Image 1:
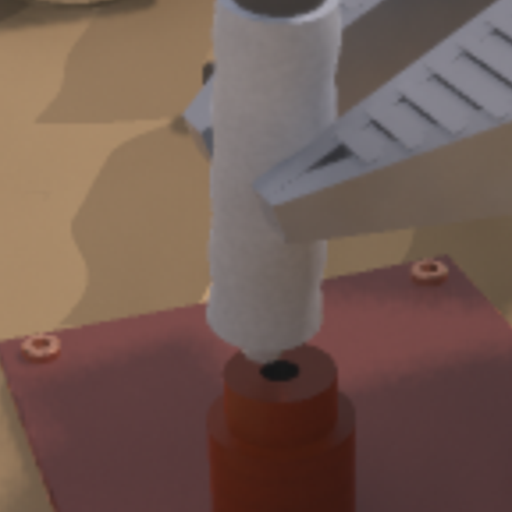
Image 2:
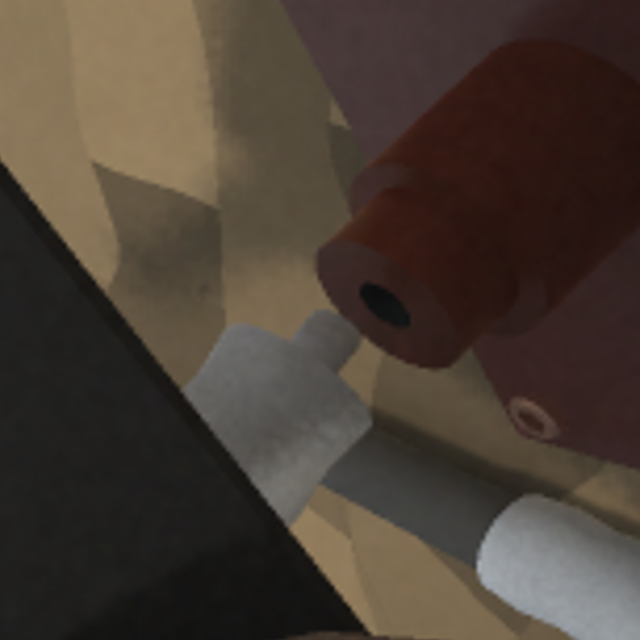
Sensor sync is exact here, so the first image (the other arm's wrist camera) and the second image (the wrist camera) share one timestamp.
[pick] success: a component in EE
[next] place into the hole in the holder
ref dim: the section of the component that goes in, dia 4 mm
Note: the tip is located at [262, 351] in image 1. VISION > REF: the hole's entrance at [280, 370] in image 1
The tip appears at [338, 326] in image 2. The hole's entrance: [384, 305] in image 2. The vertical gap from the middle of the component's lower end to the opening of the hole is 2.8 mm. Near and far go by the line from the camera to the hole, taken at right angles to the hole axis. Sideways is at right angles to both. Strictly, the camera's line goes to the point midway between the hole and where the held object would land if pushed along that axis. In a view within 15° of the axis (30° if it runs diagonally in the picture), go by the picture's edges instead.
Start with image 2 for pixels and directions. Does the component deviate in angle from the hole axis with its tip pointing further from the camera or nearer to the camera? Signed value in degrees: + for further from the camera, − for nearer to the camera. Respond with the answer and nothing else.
-4
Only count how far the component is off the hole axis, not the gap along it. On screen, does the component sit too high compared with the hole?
Yes
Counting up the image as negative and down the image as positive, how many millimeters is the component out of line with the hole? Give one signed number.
-1.2 mm
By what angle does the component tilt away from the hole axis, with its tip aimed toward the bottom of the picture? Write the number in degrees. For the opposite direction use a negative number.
-7
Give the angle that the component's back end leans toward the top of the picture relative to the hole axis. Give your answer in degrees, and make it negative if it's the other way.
-7
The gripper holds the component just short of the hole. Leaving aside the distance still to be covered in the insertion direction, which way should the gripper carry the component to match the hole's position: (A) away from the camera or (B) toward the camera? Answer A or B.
B
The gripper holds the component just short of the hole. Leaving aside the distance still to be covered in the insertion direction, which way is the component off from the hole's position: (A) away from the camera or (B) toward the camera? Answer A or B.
A
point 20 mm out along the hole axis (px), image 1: [274, 204]
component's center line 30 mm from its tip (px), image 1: [273, 109]
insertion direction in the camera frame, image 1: [0.06, 0.90, 0.42]
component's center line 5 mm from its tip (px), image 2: [296, 378]
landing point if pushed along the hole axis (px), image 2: [365, 300]
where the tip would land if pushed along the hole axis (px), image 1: [263, 373]
